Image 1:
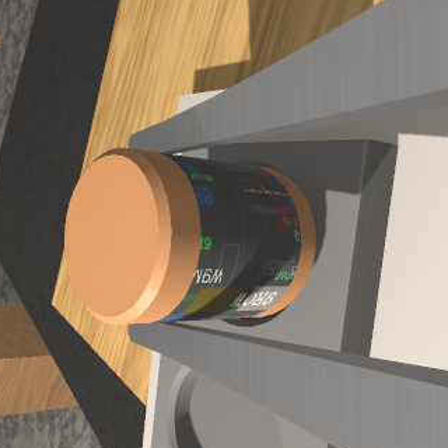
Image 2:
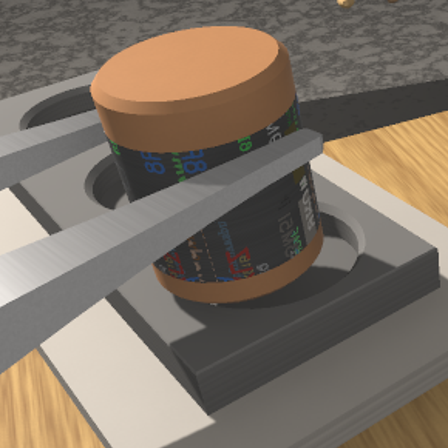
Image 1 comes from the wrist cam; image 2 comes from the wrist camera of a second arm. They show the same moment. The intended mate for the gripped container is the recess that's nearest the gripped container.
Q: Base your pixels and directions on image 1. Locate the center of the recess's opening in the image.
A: (240, 243)

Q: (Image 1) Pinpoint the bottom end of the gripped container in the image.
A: (254, 242)

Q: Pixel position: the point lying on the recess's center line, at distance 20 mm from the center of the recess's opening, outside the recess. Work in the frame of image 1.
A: (192, 241)

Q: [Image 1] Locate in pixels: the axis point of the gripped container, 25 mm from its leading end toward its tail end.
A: (194, 239)

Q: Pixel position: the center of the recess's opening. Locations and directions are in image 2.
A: (269, 248)

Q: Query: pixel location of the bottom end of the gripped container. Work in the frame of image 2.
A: (241, 254)

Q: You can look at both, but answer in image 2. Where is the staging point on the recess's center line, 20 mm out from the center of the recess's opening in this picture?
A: (257, 187)

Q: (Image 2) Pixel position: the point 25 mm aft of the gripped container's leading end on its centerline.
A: (219, 175)

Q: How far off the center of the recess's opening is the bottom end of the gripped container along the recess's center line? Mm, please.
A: 3.3 mm

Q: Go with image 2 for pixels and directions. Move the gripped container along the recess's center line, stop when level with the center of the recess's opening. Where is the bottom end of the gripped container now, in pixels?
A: (243, 264)

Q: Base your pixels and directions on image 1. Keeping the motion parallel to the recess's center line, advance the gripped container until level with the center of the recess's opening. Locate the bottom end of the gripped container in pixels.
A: (262, 242)

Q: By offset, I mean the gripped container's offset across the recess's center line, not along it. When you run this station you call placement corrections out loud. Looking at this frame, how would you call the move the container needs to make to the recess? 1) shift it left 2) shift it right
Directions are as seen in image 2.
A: 2

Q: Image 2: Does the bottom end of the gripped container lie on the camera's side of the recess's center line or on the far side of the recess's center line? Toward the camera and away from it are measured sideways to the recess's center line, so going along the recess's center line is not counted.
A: Camera's side

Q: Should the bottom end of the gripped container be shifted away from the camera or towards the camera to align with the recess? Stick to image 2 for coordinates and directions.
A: Away

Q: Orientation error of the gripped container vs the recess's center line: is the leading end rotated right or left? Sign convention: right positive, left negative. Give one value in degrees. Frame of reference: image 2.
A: 2

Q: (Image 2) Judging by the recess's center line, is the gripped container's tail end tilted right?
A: No

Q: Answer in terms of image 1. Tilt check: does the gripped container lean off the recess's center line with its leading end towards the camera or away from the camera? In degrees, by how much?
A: 2 degrees away

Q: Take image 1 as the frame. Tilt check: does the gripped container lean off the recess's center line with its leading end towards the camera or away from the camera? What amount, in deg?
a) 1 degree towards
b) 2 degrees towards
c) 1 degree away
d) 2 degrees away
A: d
